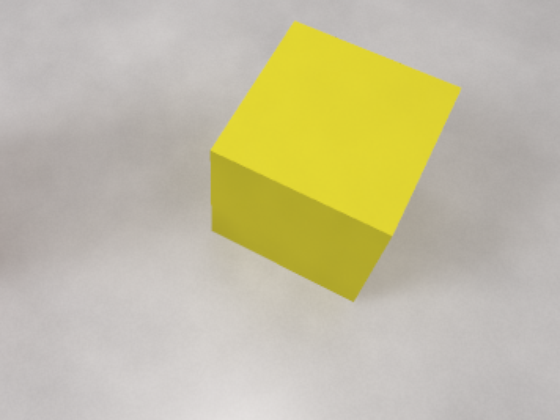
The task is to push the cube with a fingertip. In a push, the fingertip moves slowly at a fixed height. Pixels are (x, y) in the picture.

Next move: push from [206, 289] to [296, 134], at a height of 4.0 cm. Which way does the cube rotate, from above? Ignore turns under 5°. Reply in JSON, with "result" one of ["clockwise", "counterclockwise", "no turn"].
{"result": "clockwise"}

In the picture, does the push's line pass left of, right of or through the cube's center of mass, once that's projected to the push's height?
Left of it

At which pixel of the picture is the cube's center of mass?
[325, 166]

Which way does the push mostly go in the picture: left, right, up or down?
up
